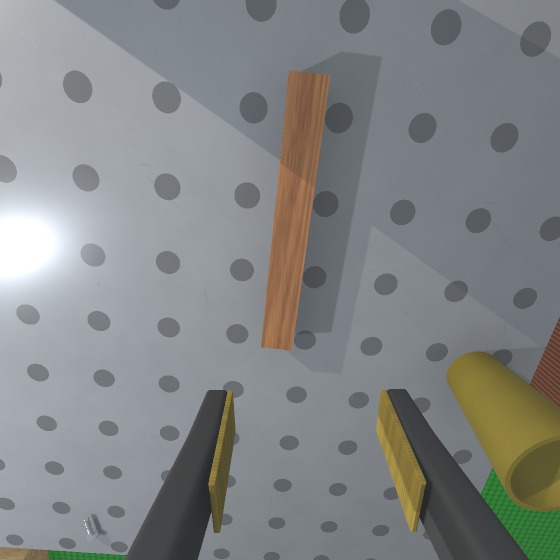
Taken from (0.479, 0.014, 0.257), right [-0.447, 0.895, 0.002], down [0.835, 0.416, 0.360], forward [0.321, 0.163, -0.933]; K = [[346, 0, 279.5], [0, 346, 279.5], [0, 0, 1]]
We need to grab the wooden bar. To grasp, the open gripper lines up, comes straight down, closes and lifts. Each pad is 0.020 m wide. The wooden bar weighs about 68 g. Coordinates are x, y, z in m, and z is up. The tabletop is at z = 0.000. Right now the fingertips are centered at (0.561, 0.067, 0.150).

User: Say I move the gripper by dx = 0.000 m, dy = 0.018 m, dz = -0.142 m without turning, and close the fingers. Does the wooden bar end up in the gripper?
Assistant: No.
